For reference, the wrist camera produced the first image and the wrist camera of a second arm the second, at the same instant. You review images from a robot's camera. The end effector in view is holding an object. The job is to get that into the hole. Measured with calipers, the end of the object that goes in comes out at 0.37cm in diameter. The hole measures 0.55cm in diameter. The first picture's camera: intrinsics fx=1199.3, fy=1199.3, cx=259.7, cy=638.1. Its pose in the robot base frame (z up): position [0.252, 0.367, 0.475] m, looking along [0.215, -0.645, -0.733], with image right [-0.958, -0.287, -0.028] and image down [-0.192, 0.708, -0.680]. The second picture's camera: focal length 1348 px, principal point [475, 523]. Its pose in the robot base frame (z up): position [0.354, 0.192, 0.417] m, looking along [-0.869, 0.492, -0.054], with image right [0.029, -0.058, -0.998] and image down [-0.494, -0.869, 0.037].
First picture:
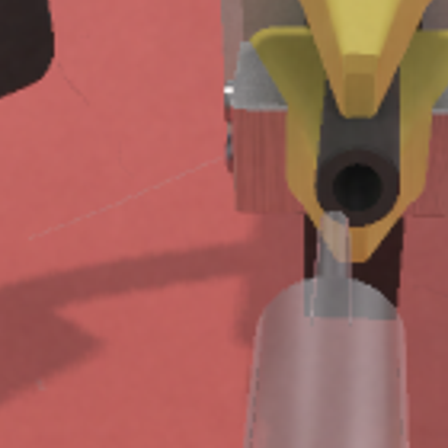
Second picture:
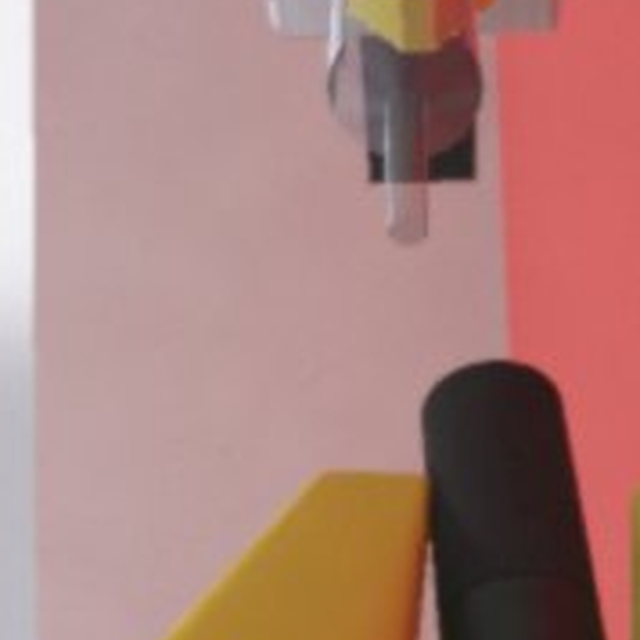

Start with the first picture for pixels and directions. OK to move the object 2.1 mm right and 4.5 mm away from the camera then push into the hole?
Not yet. Tilt the object's rear end 2° toward the camera, pivoting on its tip. Then make that move, and push it straight in.
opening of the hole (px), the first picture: [357, 188]
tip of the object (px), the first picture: [334, 224]
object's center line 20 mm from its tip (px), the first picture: [329, 342]
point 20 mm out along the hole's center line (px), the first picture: [352, 280]
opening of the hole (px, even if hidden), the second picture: [491, 409]
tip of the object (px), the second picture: [408, 230]
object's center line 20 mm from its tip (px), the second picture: [405, 91]
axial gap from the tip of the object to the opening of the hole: 17.5 mm
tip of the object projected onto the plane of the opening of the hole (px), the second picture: [422, 391]
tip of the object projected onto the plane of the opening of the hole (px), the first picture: [340, 146]
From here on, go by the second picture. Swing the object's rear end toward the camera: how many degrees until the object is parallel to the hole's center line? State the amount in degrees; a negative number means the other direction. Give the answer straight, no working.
1
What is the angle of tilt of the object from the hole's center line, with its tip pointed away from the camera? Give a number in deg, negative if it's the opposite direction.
-1
